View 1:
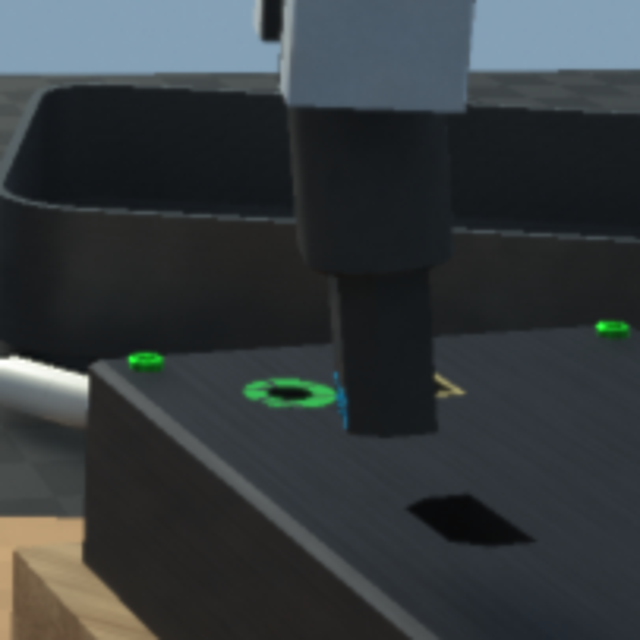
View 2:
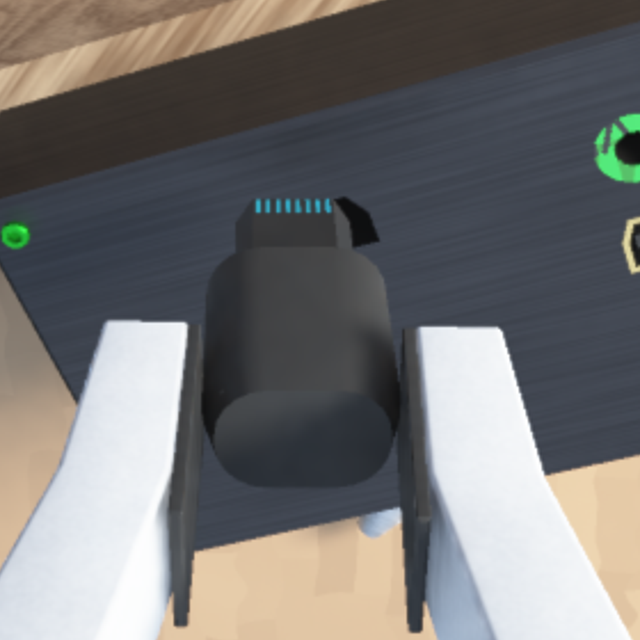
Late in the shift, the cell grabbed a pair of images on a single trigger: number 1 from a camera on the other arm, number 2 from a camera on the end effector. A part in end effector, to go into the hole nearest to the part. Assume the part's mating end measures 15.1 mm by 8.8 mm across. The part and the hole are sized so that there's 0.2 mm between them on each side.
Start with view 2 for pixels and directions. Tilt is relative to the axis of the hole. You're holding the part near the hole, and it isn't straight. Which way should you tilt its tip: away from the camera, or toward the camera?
toward
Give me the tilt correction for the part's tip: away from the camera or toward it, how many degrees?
Toward the camera, 7.4°
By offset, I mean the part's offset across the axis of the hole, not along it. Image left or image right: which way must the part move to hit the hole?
Image right
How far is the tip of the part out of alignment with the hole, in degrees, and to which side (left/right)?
2.2 degrees, left
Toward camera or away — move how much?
9.9 mm away from the camera.
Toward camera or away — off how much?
9.9 mm toward the camera.
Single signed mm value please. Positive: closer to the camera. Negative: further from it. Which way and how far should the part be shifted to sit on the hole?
-9.9
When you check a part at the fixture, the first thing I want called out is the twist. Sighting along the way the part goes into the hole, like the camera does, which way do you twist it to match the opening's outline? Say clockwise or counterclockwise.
counterclockwise
